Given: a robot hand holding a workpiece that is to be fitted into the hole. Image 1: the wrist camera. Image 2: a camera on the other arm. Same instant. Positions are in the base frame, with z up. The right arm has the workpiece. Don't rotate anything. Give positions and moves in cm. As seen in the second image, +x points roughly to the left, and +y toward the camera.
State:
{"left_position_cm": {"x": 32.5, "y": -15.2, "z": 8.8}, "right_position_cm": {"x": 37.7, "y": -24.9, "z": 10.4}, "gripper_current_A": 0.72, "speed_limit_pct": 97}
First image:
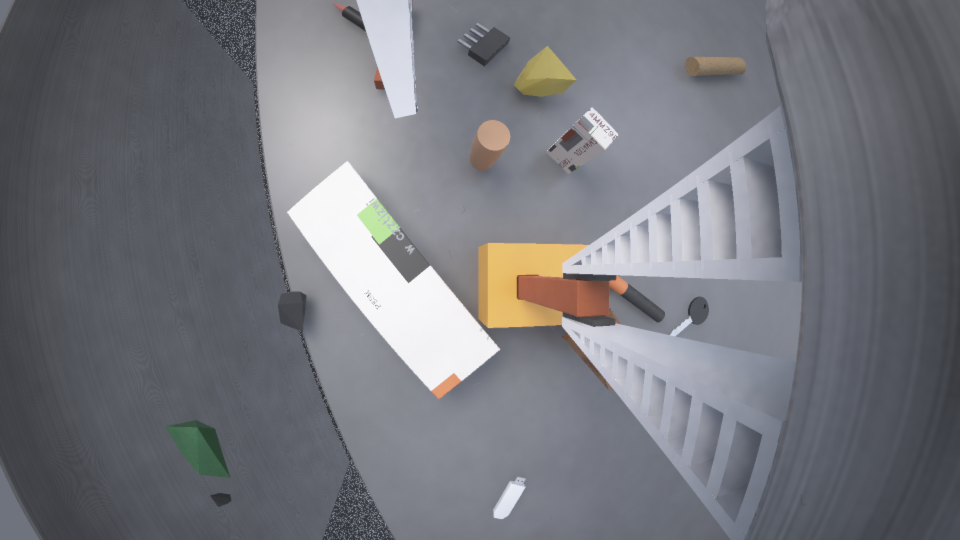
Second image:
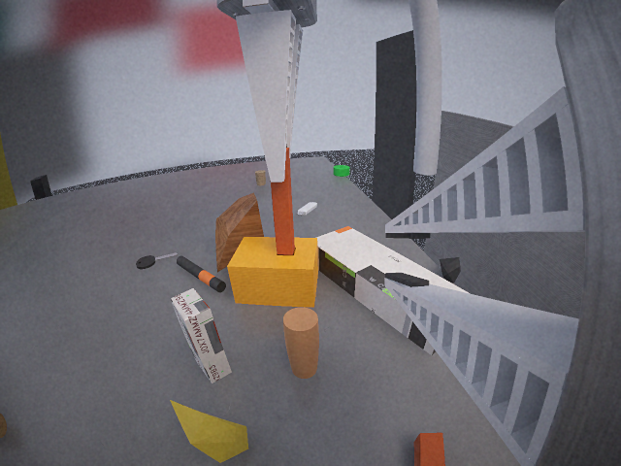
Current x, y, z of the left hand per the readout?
{"x": 32.5, "y": -15.2, "z": 8.8}
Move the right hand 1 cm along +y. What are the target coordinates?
{"x": 37.7, "y": -23.9, "z": 10.4}
